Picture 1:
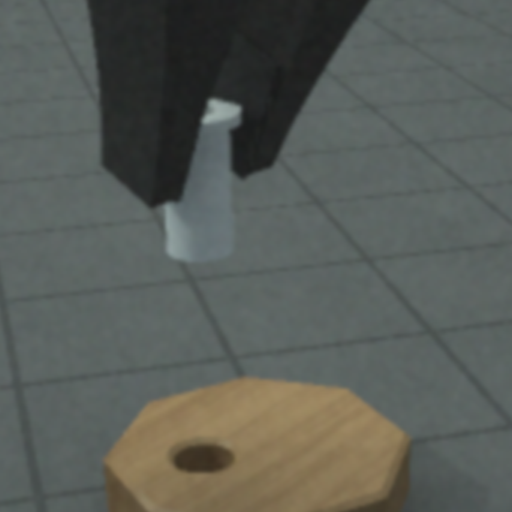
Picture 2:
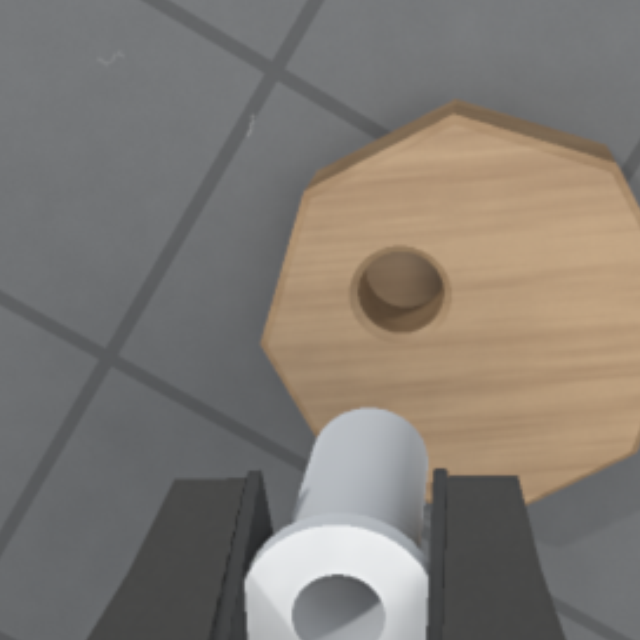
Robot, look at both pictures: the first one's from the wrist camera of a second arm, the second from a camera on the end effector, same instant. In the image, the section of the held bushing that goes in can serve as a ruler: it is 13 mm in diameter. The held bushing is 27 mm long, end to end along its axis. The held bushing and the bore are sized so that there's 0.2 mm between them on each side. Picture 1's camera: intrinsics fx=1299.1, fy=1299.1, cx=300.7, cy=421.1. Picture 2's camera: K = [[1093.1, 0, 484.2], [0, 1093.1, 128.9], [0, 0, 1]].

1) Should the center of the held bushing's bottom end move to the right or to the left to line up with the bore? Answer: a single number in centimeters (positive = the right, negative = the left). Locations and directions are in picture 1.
-0.2
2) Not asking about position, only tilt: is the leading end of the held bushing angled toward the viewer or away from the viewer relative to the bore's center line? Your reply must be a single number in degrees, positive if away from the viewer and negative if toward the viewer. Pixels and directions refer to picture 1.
0.0
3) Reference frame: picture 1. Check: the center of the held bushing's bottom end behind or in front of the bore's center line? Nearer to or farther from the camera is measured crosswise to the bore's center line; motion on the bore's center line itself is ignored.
In front
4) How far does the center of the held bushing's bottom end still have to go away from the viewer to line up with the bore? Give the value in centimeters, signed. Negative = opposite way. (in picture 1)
+0.2
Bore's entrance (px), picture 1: (203, 454)
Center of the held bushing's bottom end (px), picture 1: (200, 249)
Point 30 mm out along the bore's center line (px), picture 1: (196, 326)
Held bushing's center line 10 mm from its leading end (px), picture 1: (198, 200)
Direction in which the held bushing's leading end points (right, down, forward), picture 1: [0.01, 0.88, 0.48]
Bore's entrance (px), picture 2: (400, 295)
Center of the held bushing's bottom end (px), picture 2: (370, 462)
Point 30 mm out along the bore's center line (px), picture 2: (383, 376)
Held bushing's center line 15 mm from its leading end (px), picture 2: (354, 537)
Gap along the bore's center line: 4.7 cm
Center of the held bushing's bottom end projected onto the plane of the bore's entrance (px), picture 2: (400, 310)
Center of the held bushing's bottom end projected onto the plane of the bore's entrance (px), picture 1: (211, 458)
